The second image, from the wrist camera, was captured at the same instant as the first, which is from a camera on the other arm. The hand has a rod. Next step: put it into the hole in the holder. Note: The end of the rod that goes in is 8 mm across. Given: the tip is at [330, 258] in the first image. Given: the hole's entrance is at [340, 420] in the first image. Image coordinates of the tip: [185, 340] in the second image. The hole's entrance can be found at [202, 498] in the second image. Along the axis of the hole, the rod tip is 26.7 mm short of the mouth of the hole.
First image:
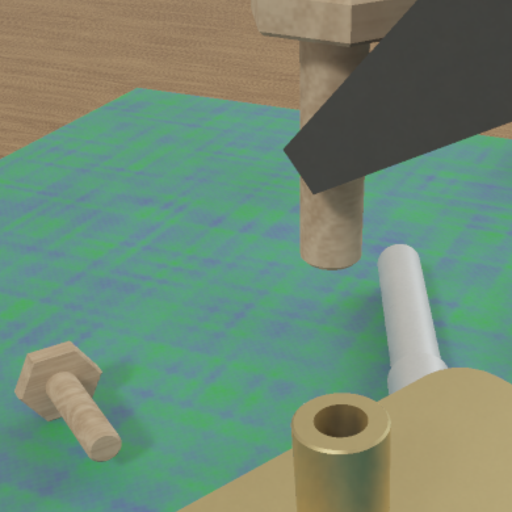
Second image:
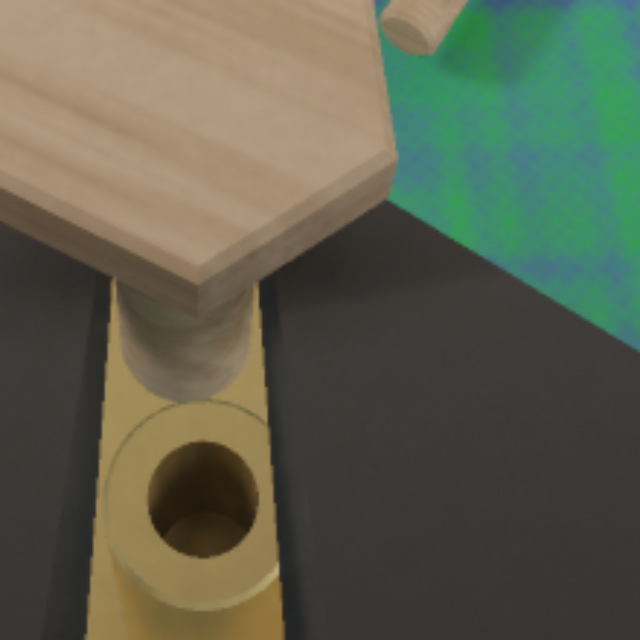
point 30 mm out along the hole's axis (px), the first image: [336, 234]
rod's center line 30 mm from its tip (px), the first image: [335, 12]
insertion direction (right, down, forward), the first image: [0.01, 0.79, 0.61]
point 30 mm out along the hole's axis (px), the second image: [192, 327]
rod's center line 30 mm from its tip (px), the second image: [185, 97]
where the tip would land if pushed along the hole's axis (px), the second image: [195, 489]
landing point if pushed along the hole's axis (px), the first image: [335, 421]
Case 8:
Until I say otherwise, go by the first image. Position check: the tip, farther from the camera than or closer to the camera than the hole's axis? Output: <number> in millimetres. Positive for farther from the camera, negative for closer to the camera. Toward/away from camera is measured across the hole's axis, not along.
-0.2
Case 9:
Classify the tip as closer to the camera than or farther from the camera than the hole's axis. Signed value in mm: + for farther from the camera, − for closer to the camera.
-0.2
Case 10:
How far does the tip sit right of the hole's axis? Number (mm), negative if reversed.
-0.8
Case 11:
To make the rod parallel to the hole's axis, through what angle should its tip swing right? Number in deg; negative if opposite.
2.5
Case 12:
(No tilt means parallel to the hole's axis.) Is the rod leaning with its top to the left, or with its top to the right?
Top to the right
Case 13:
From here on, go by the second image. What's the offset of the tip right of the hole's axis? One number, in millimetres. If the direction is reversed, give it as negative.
-0.5
